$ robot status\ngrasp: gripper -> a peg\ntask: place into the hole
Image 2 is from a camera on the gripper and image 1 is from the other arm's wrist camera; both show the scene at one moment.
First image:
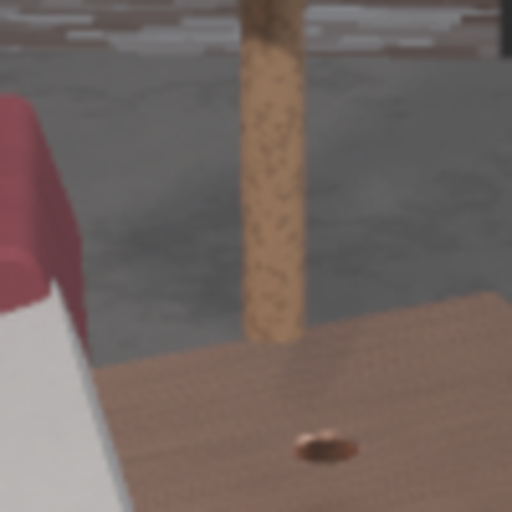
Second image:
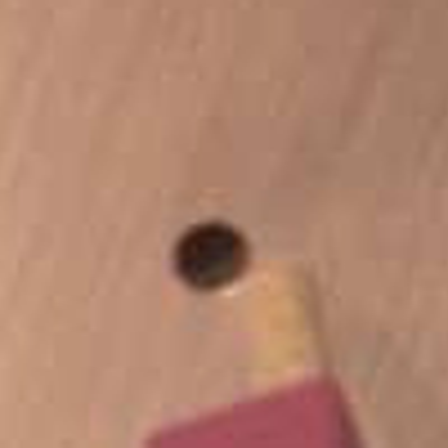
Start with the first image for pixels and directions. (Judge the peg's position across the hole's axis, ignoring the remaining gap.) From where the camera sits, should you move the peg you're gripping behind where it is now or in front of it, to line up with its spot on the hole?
In front
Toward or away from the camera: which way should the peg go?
Toward the camera
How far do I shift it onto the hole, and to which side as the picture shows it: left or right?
5.0 mm to the right
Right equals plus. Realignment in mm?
5.0 mm
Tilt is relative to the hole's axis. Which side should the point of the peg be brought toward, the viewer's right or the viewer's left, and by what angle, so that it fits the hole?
The viewer's right, 2°
